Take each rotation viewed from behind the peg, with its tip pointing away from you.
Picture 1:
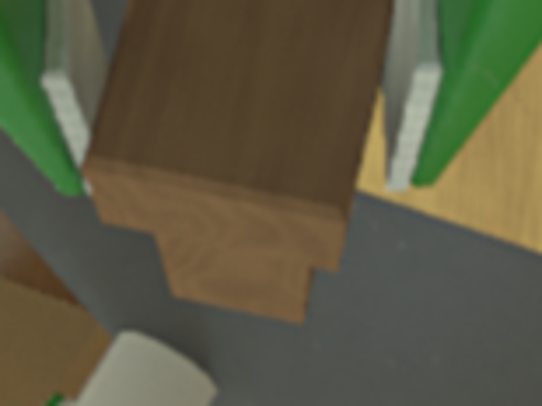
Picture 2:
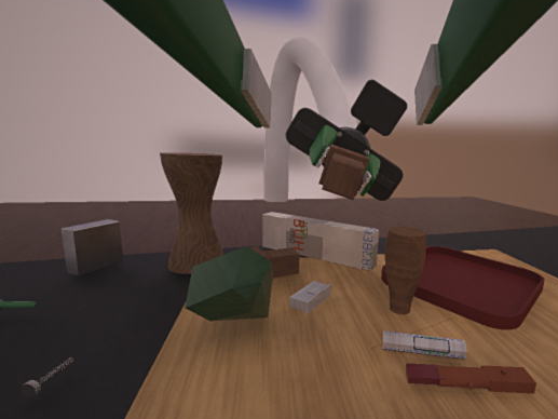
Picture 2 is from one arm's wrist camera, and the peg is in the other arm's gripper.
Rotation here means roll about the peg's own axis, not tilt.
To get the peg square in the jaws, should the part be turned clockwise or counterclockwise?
Counterclockwise
